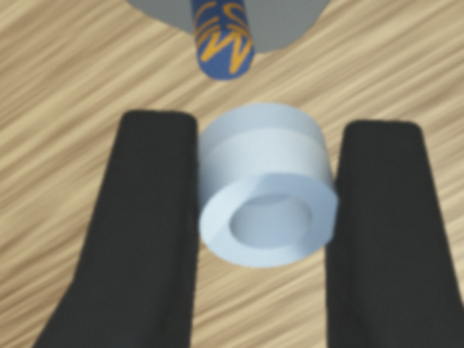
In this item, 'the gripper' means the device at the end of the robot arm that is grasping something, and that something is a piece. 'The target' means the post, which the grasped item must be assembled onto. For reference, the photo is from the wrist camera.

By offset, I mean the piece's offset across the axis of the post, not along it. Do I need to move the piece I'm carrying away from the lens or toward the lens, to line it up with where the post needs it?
I need to move it toward the lens.
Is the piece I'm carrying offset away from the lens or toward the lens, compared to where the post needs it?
It's offset away from the lens.
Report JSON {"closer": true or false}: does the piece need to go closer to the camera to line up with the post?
{"closer": true}
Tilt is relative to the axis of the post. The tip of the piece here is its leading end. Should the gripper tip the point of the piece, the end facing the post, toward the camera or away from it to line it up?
Away from it
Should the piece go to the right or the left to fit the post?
It should go to the left.
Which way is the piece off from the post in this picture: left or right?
right
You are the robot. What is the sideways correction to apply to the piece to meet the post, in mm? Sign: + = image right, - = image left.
-2.1 mm
